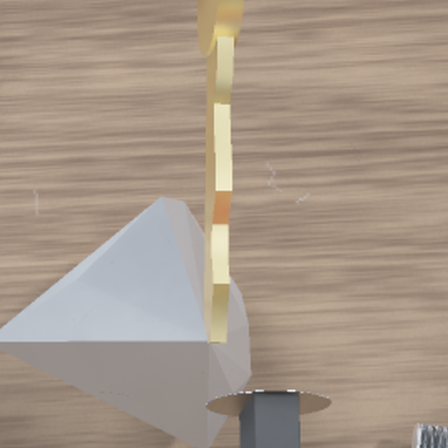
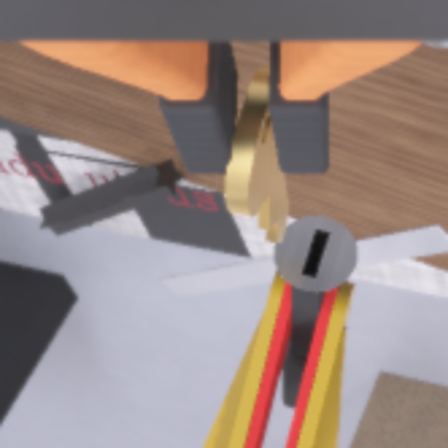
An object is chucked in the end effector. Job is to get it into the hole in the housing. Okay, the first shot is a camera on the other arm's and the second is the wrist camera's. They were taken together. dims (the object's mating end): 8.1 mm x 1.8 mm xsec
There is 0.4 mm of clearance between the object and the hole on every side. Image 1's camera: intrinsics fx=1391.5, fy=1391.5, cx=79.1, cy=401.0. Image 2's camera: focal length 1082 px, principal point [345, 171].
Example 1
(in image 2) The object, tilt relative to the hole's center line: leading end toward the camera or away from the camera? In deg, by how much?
away, 11°
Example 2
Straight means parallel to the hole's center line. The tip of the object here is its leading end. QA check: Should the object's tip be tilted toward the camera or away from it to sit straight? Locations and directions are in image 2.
The tip should be tilted 11° toward the camera.
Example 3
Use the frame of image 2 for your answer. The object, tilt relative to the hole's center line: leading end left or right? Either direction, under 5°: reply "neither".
neither
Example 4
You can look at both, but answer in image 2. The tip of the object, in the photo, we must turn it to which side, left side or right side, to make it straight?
left
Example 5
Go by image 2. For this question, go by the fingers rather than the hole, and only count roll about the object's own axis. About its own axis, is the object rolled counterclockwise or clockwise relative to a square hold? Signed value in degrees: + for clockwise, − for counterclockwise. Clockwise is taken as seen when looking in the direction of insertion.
14
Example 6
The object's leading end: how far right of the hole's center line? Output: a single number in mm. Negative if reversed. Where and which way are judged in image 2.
-6.2
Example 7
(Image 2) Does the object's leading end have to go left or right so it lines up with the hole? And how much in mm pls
right, 6.2 mm
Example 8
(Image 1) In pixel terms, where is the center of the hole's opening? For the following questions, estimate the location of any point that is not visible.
[268, 404]
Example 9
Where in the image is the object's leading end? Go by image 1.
[216, 342]
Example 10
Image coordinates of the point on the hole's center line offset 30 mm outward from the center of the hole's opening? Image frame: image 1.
[261, 155]
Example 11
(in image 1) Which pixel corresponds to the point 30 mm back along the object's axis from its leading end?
[219, 77]
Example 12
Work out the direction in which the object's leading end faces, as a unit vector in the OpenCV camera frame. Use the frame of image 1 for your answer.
[-0.01, 1.00, -0.02]
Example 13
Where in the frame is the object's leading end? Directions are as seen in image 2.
[278, 235]
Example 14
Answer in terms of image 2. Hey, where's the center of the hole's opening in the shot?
[315, 253]
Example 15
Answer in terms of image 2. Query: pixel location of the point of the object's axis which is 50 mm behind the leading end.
[253, 117]
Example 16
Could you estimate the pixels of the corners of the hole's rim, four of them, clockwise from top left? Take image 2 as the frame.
[315, 228], [330, 232], [315, 278], [300, 274]
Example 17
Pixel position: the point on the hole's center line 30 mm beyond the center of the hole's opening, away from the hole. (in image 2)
[321, 160]
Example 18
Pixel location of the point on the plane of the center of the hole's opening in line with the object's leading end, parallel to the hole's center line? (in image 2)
[278, 253]
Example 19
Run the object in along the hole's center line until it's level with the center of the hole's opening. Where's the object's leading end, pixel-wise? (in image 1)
[217, 400]
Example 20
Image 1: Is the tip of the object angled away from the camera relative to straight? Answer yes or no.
yes
